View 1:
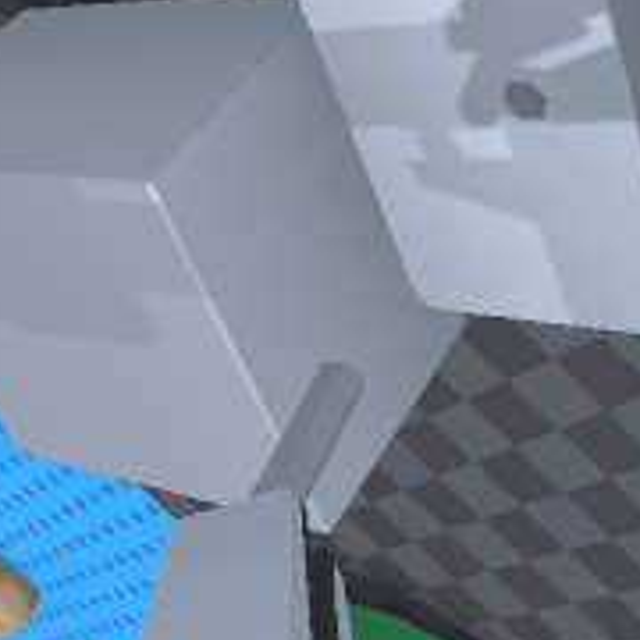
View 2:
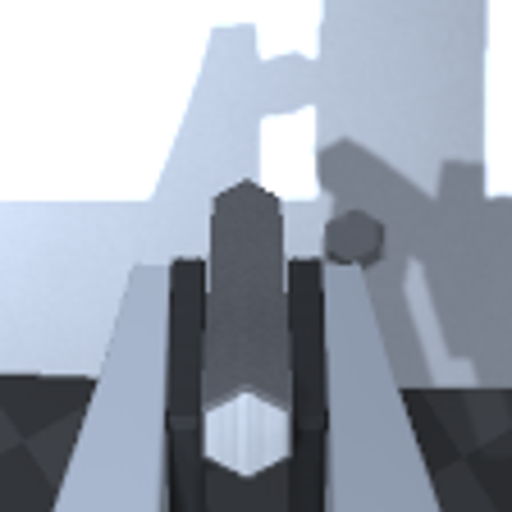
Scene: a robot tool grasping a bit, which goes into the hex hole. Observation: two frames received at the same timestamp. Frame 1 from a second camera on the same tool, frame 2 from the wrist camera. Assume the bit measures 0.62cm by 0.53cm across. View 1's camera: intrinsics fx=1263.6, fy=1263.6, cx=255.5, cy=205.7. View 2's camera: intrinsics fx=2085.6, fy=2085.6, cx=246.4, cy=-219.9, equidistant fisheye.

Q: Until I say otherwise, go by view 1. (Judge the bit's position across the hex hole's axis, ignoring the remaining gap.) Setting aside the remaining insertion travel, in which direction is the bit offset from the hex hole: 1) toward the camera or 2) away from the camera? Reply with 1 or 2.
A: 2
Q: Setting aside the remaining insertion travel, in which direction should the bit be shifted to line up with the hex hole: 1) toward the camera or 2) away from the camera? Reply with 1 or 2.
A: 1
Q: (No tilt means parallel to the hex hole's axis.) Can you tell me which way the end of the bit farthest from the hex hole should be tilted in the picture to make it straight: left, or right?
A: Left
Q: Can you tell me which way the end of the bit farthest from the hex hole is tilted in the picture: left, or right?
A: Right
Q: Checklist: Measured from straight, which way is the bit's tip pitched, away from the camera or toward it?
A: The tip is pitched 5.6° away from the camera.
